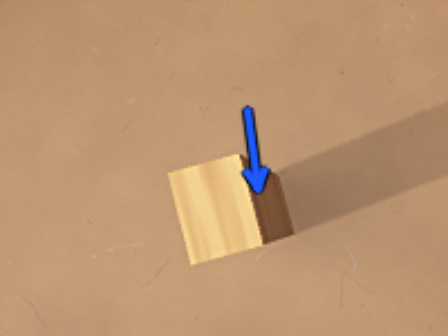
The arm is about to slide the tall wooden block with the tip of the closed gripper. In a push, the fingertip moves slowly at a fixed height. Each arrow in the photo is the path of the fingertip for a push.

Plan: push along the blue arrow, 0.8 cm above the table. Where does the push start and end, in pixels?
From (247, 110) to (258, 188)

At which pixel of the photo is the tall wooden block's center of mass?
(244, 210)

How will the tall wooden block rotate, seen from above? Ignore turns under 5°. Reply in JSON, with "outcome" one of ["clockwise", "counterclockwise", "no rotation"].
{"outcome": "no rotation"}
